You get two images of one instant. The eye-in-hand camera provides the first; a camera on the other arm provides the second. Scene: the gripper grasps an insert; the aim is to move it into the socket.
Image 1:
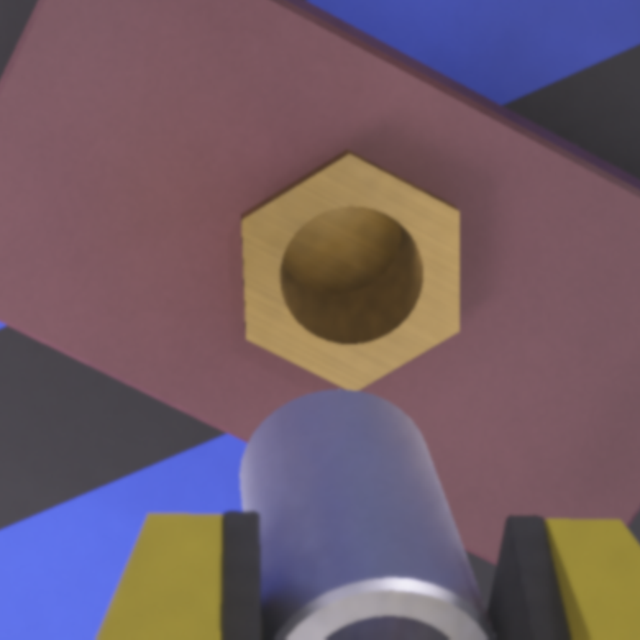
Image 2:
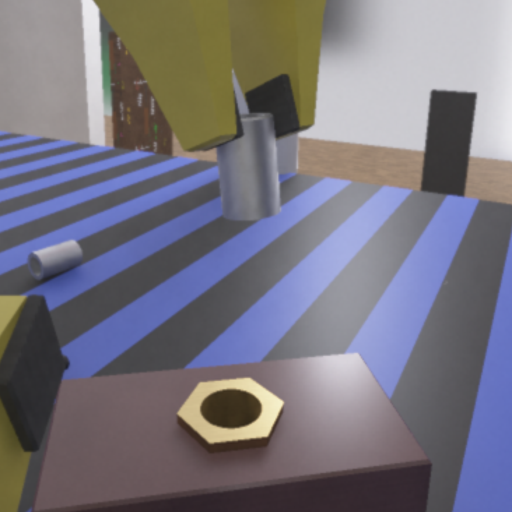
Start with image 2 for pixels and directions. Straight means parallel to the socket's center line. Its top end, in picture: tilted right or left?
left
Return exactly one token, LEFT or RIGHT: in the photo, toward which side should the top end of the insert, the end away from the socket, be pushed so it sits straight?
RIGHT
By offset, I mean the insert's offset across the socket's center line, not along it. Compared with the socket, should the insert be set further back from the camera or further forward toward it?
Further forward
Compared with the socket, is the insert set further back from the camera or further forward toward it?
Further back
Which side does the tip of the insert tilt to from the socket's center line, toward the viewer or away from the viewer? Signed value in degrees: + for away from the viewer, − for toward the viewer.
-4
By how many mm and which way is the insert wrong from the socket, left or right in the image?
4.8 mm right
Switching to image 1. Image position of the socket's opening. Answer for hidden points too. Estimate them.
(351, 276)
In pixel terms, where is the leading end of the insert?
(335, 474)
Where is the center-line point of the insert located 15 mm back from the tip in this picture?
(359, 584)
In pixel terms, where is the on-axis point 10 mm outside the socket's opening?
(358, 299)
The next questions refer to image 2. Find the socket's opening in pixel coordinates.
(231, 407)
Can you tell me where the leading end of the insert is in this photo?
(251, 212)
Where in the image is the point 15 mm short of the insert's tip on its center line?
(246, 157)
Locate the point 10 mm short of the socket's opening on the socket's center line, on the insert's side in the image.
(231, 377)
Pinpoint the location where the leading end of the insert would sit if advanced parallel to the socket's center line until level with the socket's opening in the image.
(247, 398)
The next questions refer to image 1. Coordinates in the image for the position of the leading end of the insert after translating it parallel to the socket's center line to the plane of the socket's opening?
(300, 278)
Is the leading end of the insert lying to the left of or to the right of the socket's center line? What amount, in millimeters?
Left, 6.2 mm
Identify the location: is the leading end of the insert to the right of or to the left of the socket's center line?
Left
